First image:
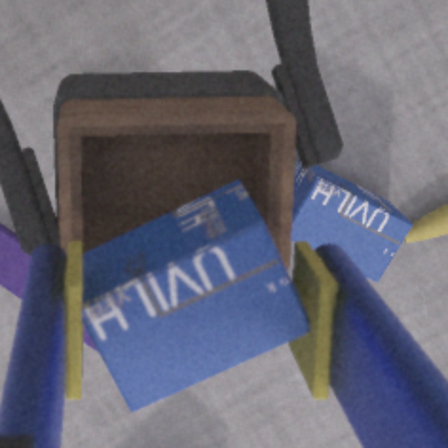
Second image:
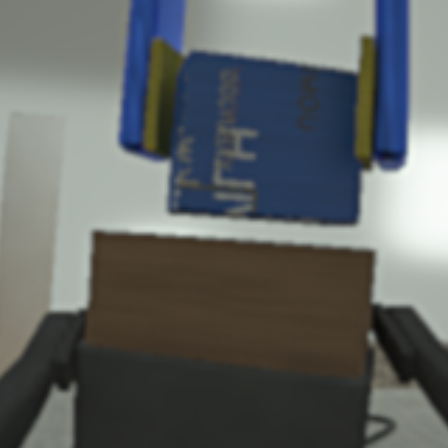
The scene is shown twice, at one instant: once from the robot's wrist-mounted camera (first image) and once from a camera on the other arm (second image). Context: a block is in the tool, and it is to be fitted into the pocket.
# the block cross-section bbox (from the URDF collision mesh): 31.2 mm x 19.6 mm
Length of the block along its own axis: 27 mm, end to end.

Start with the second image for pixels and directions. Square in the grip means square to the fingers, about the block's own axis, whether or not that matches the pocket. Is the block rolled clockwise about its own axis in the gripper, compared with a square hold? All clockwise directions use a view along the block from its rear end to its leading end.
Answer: No
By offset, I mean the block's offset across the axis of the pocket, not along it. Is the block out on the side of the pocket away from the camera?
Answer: Yes
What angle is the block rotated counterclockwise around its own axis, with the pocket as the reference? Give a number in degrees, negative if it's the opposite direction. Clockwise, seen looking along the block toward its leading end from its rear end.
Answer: +25
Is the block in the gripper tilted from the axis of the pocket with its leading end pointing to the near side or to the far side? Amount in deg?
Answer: 0°
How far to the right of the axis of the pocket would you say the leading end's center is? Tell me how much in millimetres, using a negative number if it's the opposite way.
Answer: +1.8
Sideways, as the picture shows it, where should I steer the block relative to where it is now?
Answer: Further left
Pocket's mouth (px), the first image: [176, 197]
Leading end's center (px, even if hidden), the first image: [181, 264]
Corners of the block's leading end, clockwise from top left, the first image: [82, 256], [236, 183], [279, 272], [128, 342]
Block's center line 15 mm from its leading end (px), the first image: [188, 293]
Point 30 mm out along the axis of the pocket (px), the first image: [191, 246]
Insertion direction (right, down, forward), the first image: [0.00, -0.29, 0.96]
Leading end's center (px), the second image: [257, 219]
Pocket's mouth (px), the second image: [245, 239]
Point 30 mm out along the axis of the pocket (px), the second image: [257, 58]
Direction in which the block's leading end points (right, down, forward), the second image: [-0.07, 1.00, 0.03]
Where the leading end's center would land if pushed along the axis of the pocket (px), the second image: [256, 240]
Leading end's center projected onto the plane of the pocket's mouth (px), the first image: [179, 258]
